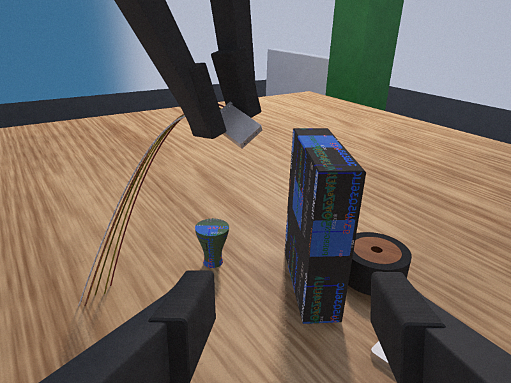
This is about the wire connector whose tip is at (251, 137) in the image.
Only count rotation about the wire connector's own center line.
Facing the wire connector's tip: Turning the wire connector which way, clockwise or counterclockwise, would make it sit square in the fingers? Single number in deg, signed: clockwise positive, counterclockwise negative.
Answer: 19.4

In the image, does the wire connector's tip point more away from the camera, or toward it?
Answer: Toward
